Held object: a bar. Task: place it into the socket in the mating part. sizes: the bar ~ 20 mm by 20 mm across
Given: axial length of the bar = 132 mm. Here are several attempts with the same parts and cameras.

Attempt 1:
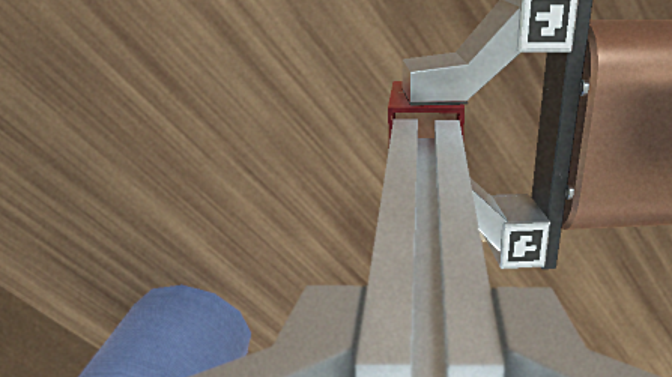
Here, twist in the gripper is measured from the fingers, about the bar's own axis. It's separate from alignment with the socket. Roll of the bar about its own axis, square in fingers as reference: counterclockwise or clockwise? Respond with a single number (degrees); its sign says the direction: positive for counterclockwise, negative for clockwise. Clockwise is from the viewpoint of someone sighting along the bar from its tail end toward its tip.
0

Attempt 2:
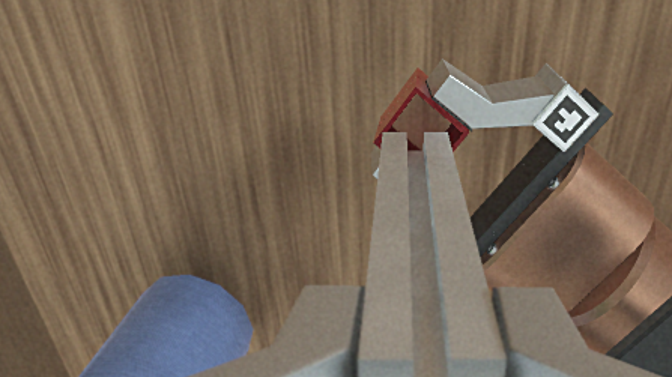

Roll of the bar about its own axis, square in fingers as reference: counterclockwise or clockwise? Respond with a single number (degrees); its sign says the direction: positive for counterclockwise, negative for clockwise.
0

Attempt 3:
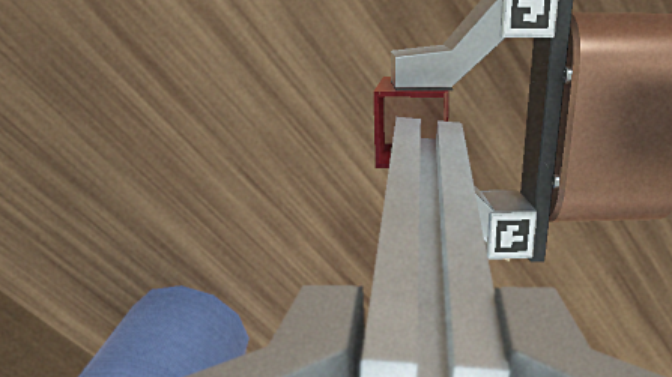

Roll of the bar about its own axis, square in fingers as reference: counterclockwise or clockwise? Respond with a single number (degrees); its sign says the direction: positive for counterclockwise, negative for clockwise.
-5

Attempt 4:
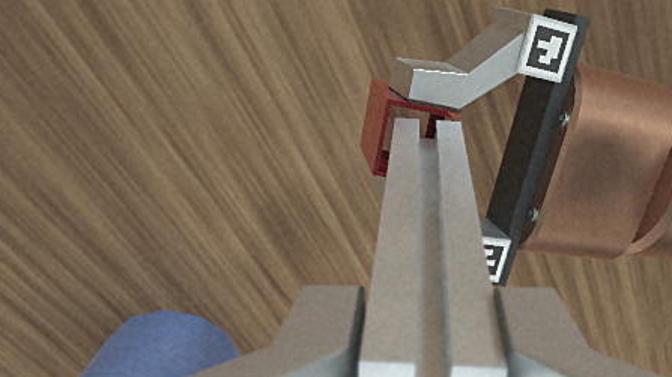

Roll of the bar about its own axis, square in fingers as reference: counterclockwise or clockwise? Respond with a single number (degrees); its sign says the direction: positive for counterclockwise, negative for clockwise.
-3

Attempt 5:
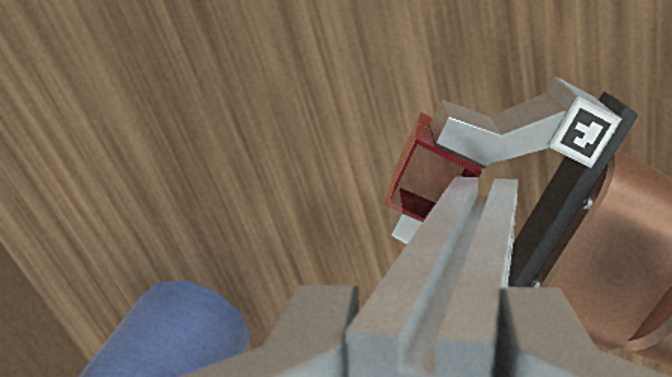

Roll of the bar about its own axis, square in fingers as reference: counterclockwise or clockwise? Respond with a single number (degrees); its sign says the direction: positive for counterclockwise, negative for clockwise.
-1

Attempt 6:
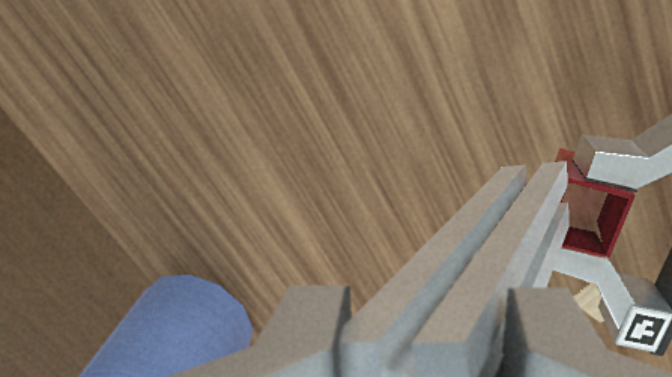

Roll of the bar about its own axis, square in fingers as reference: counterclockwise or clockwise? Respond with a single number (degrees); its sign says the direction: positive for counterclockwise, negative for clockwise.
9

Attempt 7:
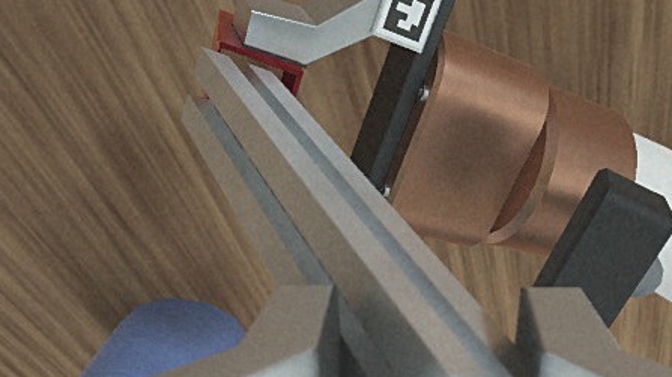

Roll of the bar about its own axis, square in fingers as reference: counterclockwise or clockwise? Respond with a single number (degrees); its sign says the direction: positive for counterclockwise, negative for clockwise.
-29

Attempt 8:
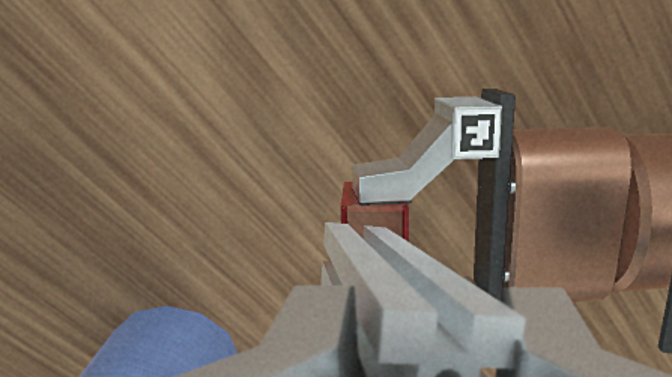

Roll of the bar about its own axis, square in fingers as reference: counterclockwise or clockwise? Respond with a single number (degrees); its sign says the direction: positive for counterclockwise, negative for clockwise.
-6
